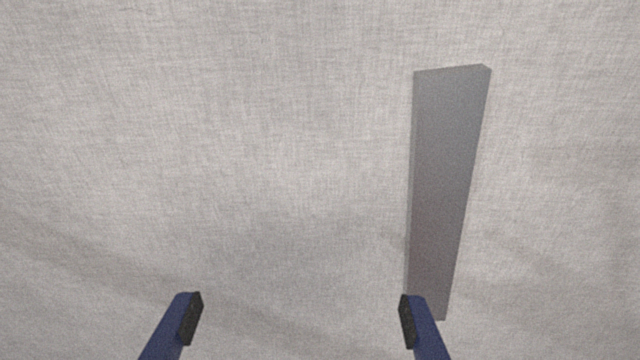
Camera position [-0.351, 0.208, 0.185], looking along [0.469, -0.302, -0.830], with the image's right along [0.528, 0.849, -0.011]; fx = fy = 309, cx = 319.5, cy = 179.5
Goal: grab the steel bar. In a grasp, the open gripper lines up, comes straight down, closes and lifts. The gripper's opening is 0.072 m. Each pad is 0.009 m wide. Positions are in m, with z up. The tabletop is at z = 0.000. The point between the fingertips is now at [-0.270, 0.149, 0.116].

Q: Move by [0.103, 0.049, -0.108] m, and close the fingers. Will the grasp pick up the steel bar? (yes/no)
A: yes

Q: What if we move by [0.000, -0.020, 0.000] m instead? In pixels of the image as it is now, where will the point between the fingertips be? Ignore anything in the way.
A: [257, 315]

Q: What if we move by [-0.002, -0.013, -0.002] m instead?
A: [271, 301]
